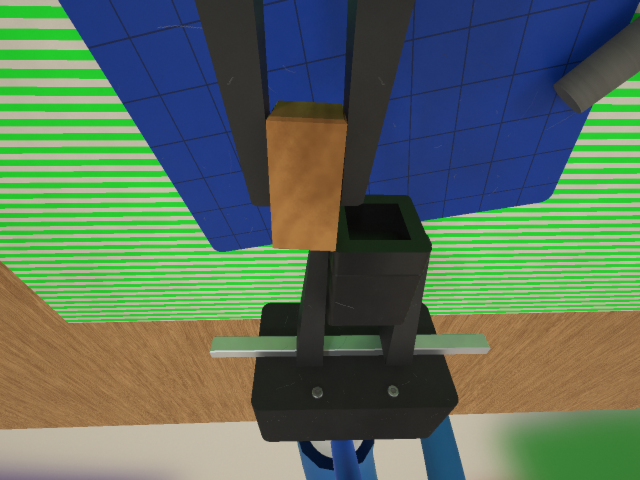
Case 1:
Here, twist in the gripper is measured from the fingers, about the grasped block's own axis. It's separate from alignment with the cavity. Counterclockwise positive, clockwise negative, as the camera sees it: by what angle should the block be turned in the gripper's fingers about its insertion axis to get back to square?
3°
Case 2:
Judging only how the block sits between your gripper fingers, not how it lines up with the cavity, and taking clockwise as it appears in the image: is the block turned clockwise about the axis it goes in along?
Yes
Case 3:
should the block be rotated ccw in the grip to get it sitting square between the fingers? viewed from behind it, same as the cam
yes
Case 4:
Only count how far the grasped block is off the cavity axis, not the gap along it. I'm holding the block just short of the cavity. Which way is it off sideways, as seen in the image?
Left.
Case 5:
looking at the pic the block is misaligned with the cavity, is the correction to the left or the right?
to the right
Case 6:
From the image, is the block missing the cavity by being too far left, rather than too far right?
Yes
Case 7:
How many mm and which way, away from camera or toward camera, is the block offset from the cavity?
11 mm toward the camera.
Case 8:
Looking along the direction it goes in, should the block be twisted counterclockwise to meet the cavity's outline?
Yes.
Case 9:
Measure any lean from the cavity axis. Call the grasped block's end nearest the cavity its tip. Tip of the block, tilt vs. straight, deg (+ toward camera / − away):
7°
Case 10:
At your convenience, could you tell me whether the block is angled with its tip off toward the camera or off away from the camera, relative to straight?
Toward
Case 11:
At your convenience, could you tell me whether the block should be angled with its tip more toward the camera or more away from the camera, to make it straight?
Away
